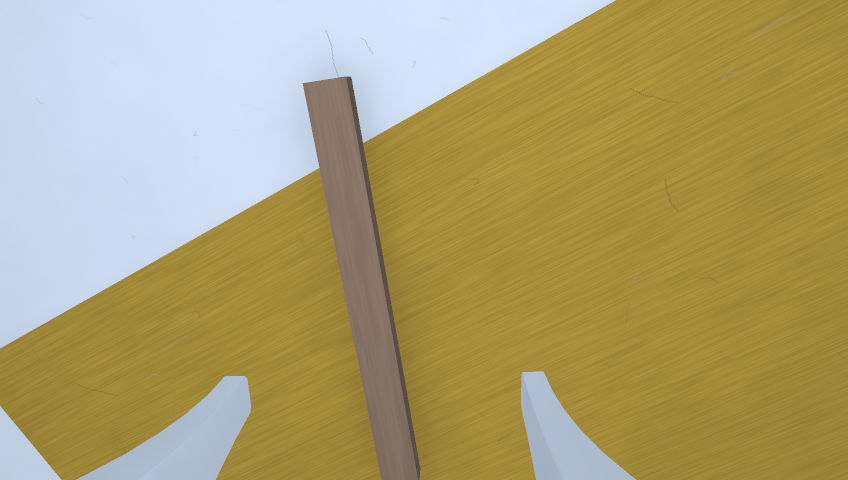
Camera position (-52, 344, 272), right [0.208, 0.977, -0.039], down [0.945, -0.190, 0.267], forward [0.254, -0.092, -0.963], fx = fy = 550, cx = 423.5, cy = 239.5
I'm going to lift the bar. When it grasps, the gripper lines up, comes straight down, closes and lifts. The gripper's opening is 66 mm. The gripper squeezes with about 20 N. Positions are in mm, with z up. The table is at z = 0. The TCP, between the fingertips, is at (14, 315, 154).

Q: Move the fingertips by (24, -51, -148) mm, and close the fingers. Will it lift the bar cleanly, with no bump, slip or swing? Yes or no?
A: Yes

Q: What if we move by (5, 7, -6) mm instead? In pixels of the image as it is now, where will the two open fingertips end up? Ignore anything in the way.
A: (290, 390) and (550, 387)

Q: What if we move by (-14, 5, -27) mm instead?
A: (284, 296) and (518, 291)

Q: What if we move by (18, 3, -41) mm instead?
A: (317, 372) and (522, 369)

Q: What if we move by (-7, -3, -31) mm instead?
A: (267, 317) and (492, 313)

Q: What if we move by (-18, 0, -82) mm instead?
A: (310, 235) and (484, 230)

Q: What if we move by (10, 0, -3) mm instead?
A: (264, 420) and (526, 417)
